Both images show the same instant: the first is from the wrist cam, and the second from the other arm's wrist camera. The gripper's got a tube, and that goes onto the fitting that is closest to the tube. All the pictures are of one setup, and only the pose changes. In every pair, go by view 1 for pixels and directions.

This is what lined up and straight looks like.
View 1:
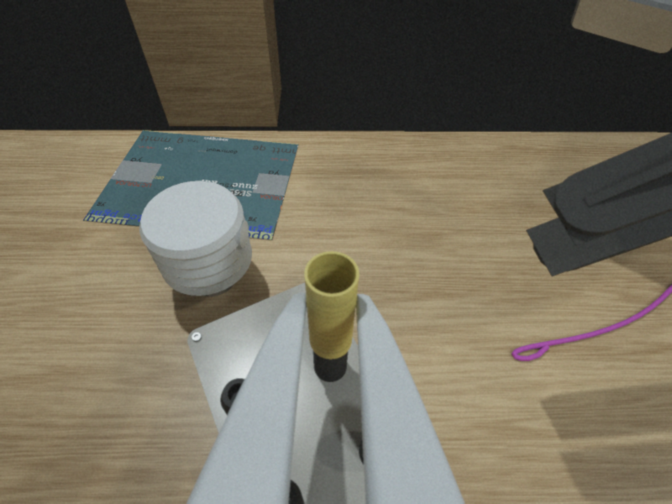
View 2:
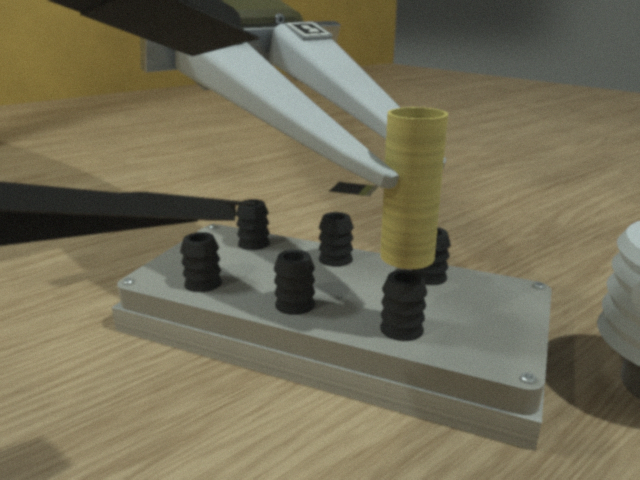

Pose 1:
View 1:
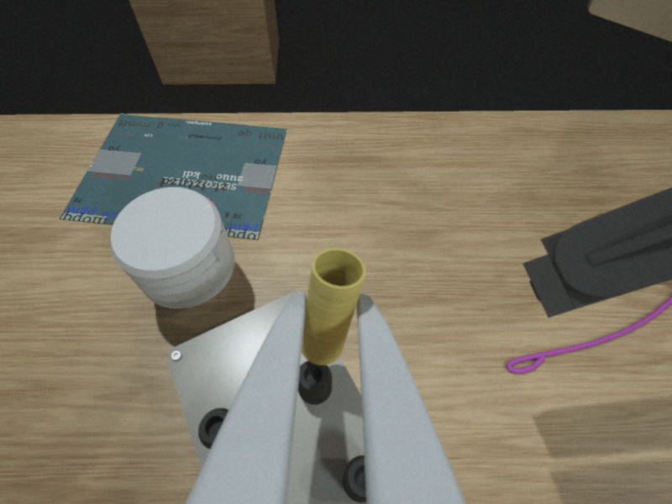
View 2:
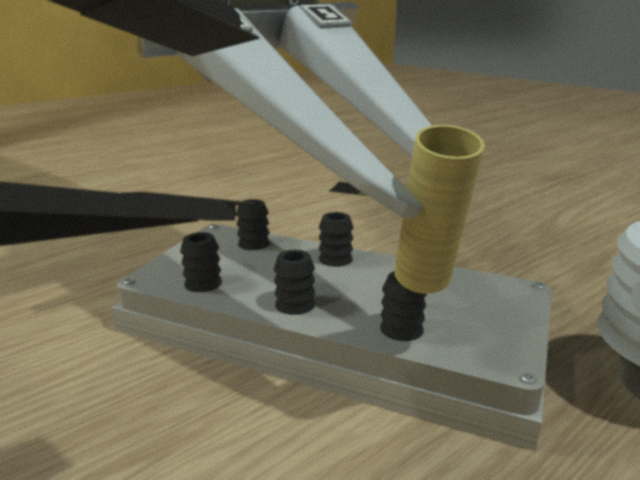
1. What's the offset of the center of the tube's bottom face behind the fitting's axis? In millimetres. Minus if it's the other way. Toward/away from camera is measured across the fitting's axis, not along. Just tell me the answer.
10.7
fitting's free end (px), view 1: (313, 374)
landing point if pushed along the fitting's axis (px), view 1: (321, 350)
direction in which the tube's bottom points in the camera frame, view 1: [-0.15, 0.69, 0.70]

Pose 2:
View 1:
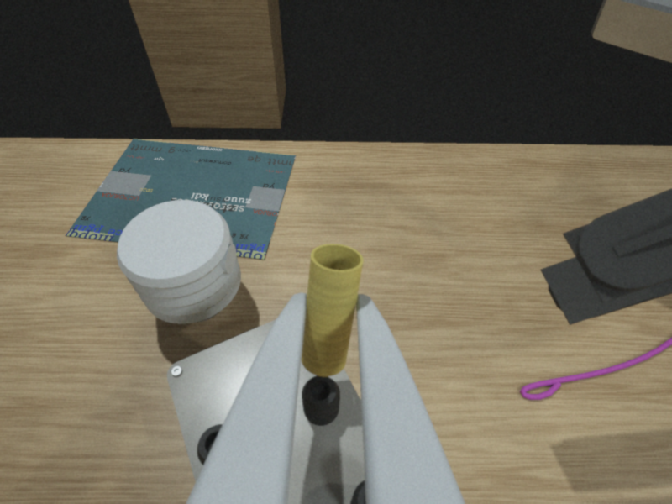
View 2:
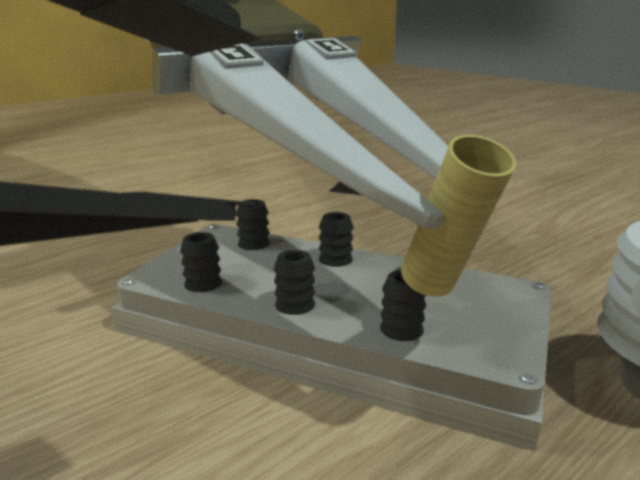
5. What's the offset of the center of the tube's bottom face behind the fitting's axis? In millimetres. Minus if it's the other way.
11.6
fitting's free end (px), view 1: (320, 390)
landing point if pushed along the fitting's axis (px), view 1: (323, 365)
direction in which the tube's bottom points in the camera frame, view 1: [-0.11, 0.85, 0.51]

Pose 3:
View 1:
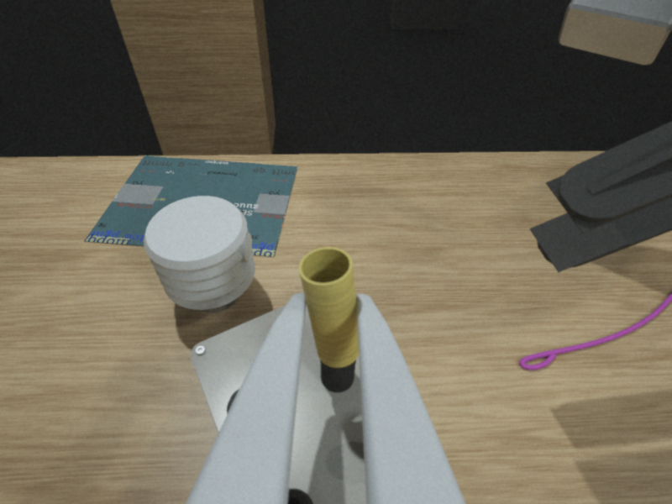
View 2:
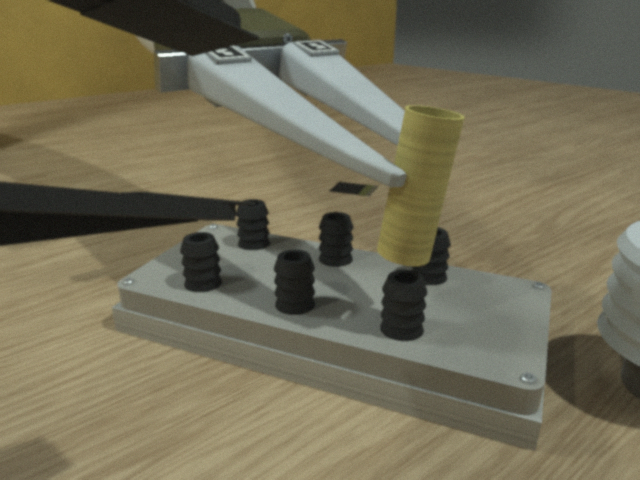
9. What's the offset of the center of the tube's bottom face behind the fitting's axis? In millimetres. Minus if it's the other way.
-2.2
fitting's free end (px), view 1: (338, 354)
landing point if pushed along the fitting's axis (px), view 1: (338, 358)
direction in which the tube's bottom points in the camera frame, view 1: [0.10, 0.73, 0.68]

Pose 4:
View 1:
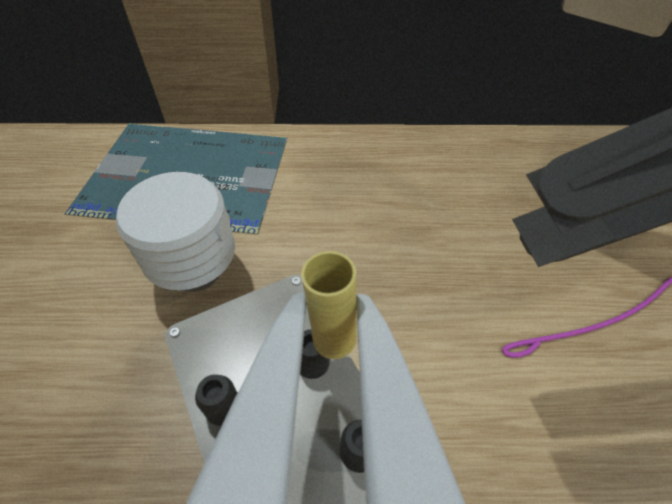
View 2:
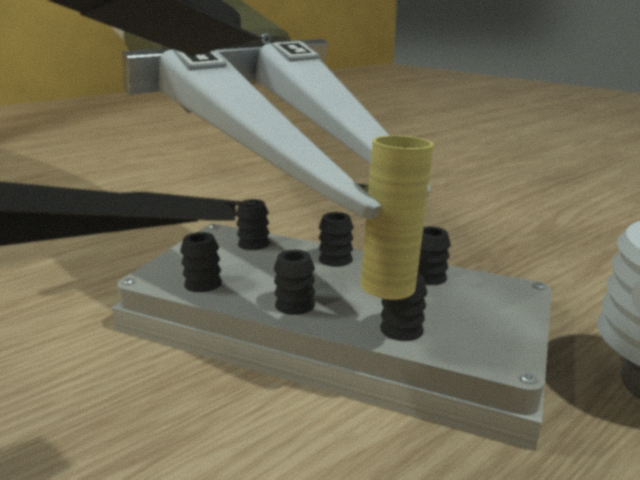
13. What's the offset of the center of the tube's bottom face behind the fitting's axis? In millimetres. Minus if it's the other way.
1.0
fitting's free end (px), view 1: (311, 342)
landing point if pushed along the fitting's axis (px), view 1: (334, 339)
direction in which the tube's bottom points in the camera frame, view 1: [0.04, 0.62, 0.79]

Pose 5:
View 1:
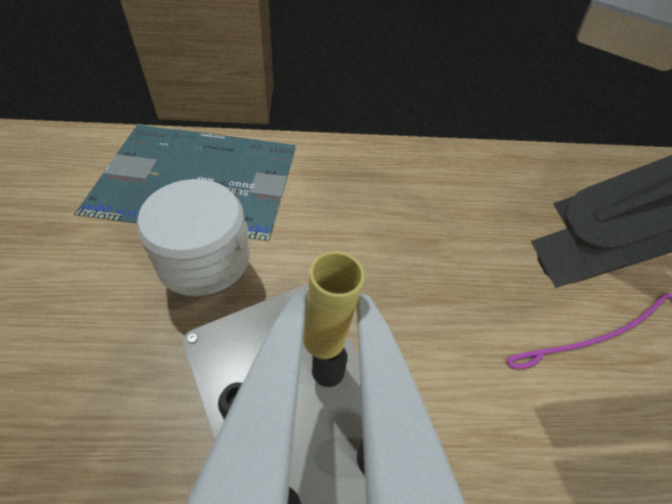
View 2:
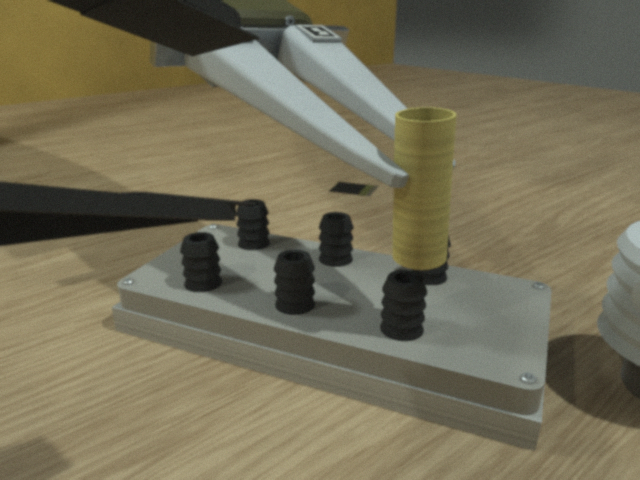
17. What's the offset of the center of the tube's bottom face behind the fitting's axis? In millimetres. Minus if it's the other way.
2.4
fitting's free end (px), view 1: (330, 352)
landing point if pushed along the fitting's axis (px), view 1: (323, 346)
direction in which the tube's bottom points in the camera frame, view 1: [-0.11, 0.61, 0.79]
